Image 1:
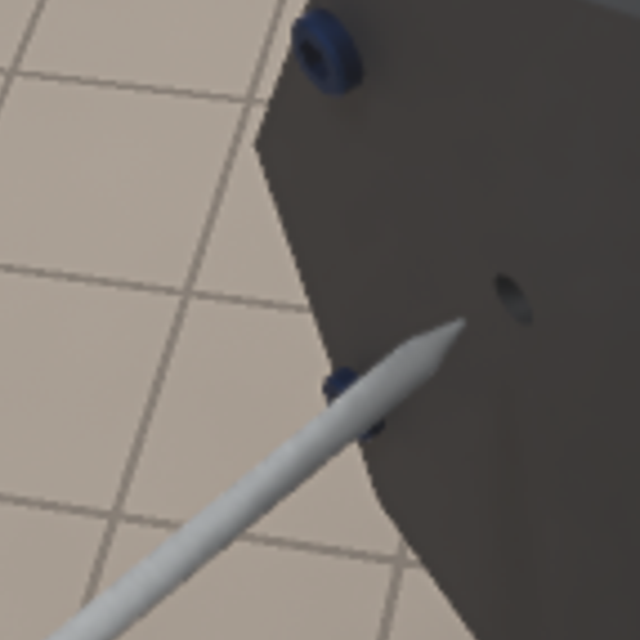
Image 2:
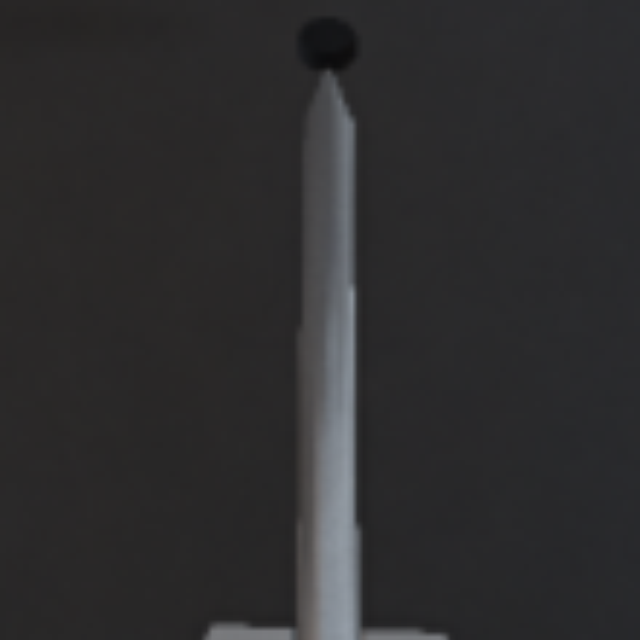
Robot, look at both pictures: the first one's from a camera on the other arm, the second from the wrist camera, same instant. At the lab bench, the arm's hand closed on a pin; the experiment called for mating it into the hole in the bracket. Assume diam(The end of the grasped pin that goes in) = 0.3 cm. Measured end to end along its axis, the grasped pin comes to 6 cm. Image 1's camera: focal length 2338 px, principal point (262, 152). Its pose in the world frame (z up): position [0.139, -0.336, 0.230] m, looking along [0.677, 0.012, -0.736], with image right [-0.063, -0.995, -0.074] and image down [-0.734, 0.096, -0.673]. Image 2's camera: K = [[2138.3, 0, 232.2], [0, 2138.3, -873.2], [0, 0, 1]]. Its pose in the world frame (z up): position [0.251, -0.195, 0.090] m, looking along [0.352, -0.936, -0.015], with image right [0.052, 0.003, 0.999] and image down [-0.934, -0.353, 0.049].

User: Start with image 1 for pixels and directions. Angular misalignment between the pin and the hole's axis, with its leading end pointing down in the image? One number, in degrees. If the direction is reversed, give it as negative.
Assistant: -6

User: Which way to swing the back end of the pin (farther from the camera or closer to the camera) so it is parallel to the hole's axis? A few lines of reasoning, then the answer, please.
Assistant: If it were straight, the pin would be seen about 67° from end-on
It's seen about 64° from end-on
Its back end leans 67 - 64 = 3° closer to the camera, so its leading end points farther from the camera
=> farther
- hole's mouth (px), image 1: (513, 299)
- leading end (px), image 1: (463, 321)
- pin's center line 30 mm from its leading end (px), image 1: (149, 582)
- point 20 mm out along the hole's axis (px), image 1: (290, 443)
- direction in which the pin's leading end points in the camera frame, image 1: [0.73, -0.55, 0.41]
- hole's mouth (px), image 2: (327, 45)
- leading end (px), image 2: (327, 72)
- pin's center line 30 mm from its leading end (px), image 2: (327, 495)
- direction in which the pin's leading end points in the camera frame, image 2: [0.04, -0.32, 0.95]
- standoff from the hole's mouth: 4.0 mm
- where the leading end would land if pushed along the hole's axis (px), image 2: (326, 35)
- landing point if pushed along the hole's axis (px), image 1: (506, 294)

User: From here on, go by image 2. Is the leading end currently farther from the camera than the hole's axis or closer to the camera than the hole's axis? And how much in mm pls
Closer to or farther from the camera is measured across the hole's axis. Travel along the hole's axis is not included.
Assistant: closer, 0.8 mm

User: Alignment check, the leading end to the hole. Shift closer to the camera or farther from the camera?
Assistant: farther
